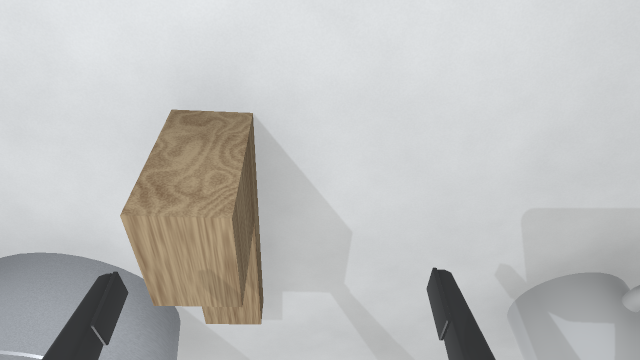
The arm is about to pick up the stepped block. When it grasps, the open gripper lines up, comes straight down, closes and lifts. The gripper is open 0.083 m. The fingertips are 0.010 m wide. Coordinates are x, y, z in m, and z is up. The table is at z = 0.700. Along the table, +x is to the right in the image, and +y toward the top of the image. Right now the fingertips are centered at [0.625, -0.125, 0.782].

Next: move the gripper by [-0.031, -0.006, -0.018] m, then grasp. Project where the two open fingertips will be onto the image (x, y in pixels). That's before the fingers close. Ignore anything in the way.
[48, 246] and [314, 243]

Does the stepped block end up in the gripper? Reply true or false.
false
